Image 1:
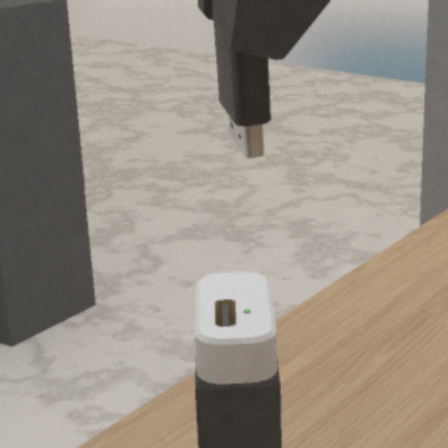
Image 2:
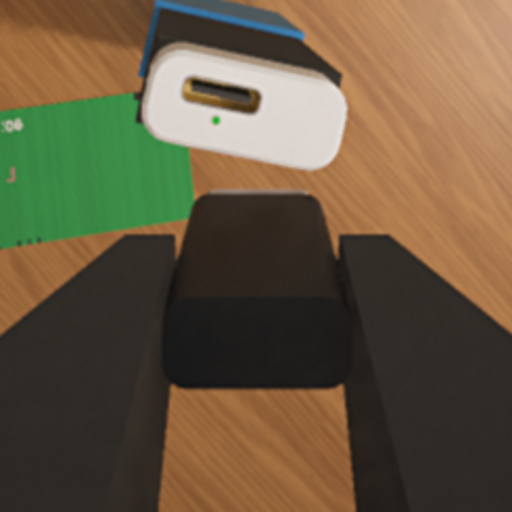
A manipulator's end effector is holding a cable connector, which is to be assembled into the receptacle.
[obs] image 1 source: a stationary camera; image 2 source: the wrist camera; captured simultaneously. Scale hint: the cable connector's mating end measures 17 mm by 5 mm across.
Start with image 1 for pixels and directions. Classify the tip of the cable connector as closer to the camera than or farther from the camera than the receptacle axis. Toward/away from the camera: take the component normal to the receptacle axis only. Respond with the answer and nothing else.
Farther

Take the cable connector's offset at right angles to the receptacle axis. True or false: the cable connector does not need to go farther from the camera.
True

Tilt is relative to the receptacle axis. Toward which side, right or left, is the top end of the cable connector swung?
left

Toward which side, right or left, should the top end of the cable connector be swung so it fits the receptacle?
right

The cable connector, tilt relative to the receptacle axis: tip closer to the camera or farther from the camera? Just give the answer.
Farther

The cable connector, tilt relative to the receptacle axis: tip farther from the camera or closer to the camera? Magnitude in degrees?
Farther, 7°

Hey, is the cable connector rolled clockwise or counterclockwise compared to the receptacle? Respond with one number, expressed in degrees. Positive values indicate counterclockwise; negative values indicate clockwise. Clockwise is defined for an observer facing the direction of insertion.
13

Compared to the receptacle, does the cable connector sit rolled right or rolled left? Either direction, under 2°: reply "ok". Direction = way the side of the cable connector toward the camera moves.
Right

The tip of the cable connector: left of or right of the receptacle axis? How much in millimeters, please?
Right, 7 mm

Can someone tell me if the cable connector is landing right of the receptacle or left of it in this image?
It's landing right of it.
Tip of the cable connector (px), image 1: (246, 145)
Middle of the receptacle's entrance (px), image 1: (225, 312)
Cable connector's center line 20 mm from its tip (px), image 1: (242, 67)
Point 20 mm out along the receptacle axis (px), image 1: (222, 241)
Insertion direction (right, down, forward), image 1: [-0.03, 0.91, 0.41]
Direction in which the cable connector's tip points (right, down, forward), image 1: [-0.02, 0.85, 0.53]
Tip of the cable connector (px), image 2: (257, 205)
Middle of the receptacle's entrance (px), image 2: (222, 95)
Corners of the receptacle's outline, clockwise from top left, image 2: (186, 74), (262, 91), (257, 115), (180, 99)
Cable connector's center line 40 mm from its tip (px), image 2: (257, 328)
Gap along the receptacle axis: 44 mm
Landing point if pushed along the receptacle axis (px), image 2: (233, 130)
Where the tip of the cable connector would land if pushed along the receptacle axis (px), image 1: (251, 305)

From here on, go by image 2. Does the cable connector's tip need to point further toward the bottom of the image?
No
